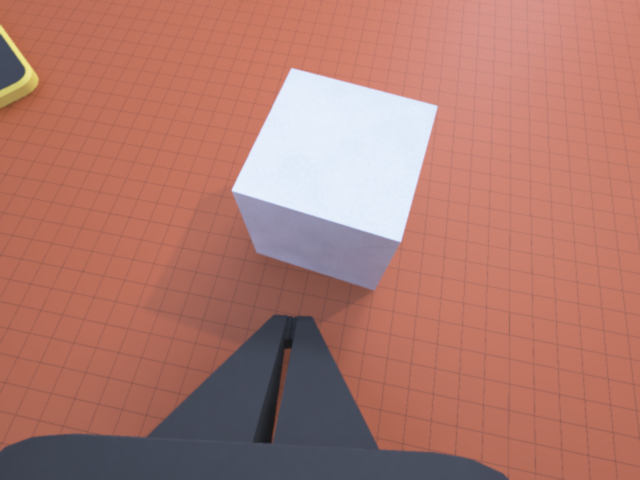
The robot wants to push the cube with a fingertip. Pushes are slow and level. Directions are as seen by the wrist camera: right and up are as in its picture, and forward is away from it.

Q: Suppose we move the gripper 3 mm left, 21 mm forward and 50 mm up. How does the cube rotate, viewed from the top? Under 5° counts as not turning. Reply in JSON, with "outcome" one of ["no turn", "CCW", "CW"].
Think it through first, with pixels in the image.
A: The push goes from (293, 320) to (290, 193).
In the image, it goes mostly up.
The center of mass is at (336, 188). Projected to the push's height, it's at (334, 206).
The push's line passes left of the center of mass.
Pushing up, left of the center of mass, turns it clockwise.
Answer: {"outcome": "CW"}
